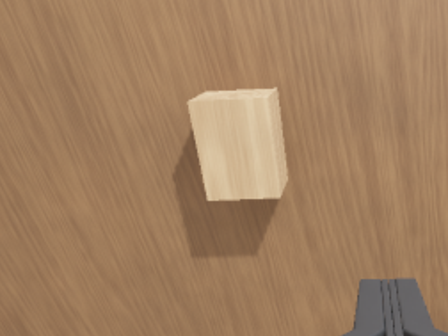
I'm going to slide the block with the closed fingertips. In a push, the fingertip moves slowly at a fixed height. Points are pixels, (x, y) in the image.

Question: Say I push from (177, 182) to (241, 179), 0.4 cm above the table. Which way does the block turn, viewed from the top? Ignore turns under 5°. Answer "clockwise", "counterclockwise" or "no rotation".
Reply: counterclockwise
